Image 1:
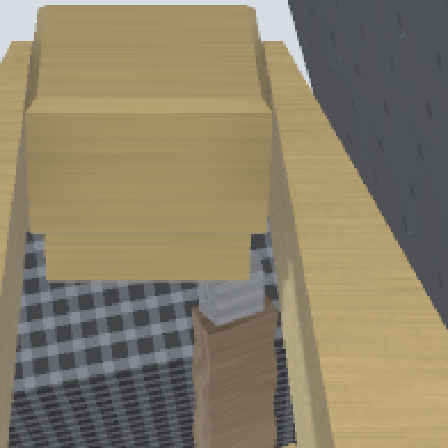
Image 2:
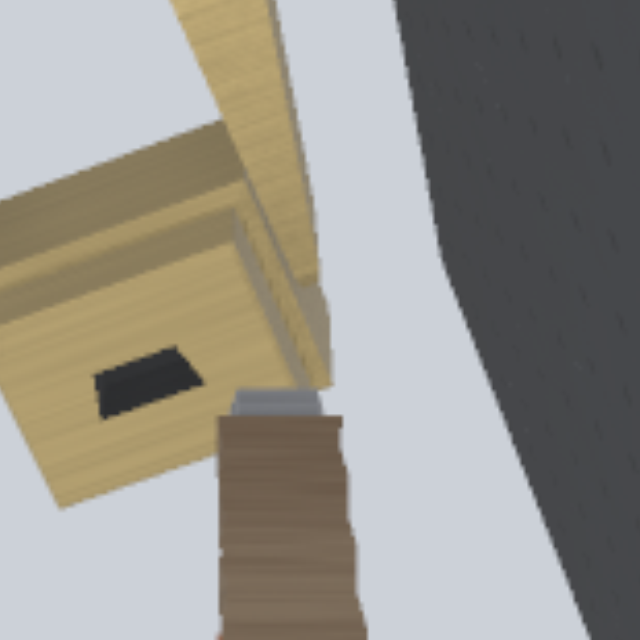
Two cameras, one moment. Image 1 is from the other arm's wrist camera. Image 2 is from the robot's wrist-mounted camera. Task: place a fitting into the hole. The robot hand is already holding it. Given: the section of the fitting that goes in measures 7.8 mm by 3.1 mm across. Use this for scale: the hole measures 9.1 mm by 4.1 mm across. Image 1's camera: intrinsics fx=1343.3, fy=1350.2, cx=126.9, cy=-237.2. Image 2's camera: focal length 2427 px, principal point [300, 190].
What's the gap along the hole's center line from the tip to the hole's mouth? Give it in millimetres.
7 mm
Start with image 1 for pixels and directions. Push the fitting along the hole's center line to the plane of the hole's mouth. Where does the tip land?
[236, 217]
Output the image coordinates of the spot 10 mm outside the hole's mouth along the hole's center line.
[146, 299]
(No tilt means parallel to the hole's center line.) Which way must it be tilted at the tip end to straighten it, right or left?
right
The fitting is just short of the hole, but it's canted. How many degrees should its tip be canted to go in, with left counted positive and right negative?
-1.6°
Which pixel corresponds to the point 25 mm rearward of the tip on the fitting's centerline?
[234, 432]
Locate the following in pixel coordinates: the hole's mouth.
[146, 230]
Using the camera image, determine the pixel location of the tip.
[234, 269]
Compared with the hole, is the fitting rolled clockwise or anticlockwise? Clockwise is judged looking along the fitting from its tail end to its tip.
clockwise
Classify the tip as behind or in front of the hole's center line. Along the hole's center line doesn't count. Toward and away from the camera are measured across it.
behind
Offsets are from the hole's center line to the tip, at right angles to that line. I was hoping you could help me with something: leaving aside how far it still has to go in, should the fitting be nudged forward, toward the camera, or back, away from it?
forward
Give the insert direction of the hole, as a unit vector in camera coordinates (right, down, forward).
[0.00, -0.93, -0.35]
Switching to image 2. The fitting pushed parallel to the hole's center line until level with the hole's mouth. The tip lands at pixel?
[276, 360]
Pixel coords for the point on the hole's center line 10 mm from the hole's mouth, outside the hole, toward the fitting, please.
[138, 444]
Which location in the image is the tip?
[276, 405]
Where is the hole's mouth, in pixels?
[143, 381]
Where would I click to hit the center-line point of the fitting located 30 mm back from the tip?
[291, 623]
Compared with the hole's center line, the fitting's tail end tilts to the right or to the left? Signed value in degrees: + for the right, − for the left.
1.4
